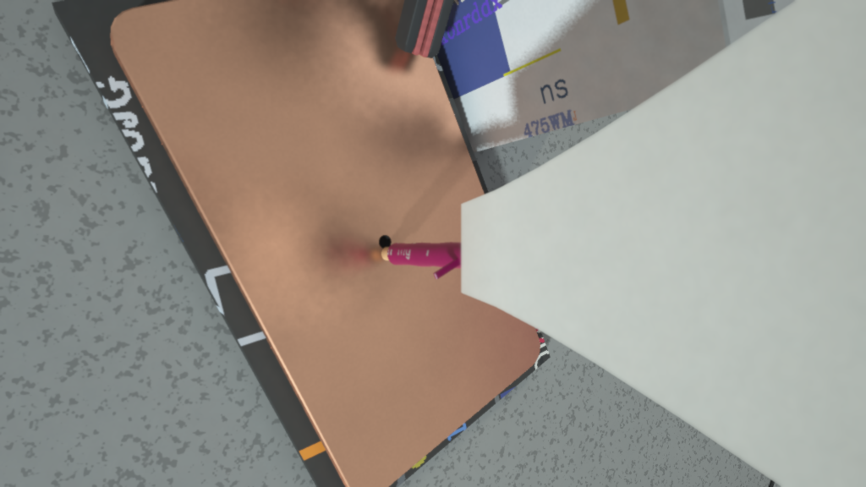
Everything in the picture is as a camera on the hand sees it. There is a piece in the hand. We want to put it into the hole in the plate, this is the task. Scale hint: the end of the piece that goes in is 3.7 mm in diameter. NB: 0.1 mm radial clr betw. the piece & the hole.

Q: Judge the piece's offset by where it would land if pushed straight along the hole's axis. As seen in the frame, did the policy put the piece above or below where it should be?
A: Below
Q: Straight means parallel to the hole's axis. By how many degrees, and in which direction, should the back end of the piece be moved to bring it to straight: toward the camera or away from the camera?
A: 2.3°, toward the camera
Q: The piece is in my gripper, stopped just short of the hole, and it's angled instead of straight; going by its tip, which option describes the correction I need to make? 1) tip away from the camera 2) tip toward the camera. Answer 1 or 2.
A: 1
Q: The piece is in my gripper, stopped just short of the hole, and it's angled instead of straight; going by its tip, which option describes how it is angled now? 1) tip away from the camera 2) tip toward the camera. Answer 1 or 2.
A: 2
